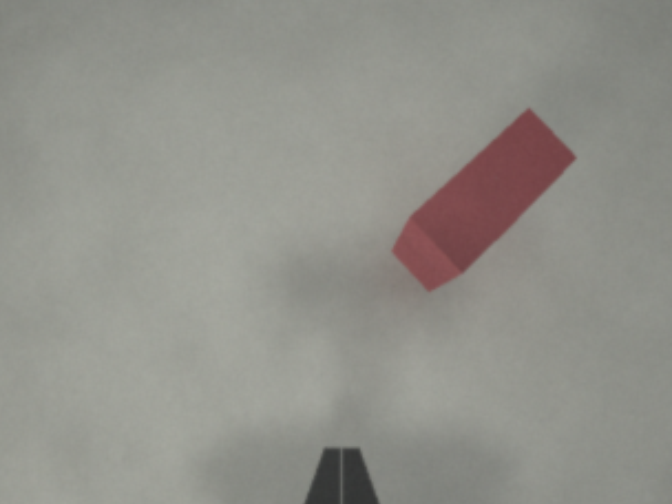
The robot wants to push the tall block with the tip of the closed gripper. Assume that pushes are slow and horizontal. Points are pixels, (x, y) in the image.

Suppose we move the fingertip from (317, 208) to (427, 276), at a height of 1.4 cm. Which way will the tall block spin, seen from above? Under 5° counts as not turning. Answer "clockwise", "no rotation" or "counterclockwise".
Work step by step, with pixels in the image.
In the image, it goes mostly right.
The center of mass is at (475, 209). Projected to the push's height, it's at (464, 220).
The push's line passes below the center of mass.
Pushing right, below the center of mass, turns it counterclockwise.
Answer: counterclockwise
